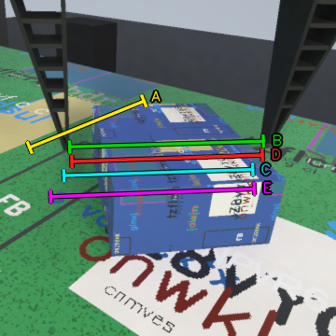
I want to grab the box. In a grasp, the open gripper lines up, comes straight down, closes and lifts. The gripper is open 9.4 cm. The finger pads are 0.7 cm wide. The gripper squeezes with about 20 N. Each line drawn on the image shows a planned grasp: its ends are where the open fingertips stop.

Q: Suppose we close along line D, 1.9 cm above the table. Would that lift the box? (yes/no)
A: yes
